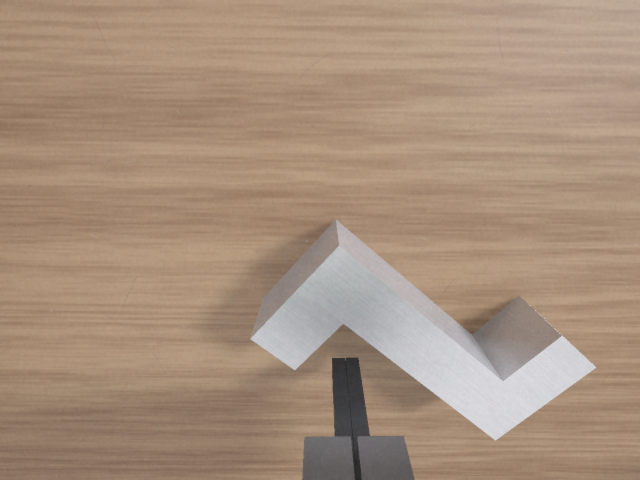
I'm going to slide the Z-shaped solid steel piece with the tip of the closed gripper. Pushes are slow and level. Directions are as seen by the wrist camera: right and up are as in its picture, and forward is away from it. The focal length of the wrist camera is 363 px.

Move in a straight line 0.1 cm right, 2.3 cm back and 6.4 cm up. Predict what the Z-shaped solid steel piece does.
It slides, and turns clockwise by about 30° (seen from above).
